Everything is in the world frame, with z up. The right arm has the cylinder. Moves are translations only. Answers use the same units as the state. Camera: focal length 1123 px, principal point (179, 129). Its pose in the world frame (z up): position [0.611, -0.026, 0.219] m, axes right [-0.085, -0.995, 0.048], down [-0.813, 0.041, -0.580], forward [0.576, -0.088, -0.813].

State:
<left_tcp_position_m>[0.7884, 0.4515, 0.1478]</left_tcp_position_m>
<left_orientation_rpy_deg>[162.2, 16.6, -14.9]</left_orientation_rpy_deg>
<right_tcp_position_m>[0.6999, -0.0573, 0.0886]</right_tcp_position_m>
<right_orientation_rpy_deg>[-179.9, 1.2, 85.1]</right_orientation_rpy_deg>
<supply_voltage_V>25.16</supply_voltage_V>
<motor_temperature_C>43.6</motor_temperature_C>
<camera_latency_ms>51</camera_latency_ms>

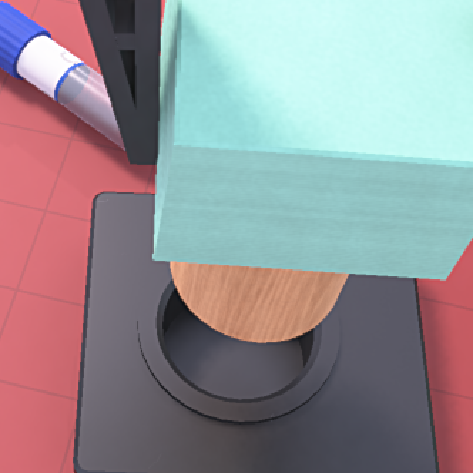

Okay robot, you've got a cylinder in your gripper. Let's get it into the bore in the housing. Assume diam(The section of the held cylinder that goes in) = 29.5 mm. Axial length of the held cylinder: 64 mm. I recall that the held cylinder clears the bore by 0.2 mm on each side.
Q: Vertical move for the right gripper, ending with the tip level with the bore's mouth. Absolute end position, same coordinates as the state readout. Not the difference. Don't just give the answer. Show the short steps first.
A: Now at [0.6999, -0.0573, 0.0886]
Move by [0.0000, 0.0000, -0.0305]
x: 0.6999 + 0.0000 = 0.6999
y: -0.0573 + 0.0000 = -0.0573
z: 0.0886 - 0.0305 = 0.0581
So: [0.6999, -0.0573, 0.0581]

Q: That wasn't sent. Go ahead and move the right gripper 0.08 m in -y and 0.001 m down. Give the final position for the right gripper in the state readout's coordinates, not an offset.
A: [0.6999, -0.1373, 0.0876]
